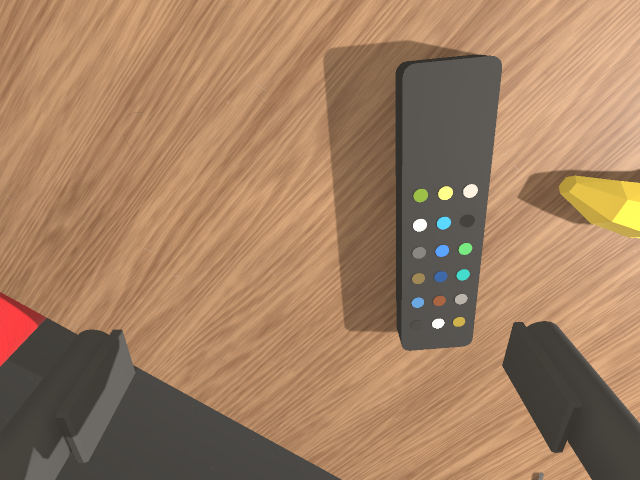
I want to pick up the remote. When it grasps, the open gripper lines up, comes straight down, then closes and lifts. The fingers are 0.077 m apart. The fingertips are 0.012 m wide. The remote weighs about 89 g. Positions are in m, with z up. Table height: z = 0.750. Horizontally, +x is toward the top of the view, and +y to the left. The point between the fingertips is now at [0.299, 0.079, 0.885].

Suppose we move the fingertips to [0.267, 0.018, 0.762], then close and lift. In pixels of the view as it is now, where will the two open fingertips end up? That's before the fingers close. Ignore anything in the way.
[359, 228] and [507, 226]

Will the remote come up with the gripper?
Yes
